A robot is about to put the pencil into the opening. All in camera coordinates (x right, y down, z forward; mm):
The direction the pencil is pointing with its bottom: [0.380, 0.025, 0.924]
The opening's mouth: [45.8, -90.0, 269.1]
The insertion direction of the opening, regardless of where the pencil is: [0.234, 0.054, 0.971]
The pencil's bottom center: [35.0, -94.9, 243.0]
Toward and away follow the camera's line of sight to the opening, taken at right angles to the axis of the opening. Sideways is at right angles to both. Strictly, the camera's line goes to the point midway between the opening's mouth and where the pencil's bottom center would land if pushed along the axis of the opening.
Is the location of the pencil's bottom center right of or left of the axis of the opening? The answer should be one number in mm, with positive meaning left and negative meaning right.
3.6

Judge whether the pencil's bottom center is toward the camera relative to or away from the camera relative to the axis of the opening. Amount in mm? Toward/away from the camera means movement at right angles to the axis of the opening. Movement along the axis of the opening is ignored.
away, 4.1 mm

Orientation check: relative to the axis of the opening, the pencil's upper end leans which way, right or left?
left
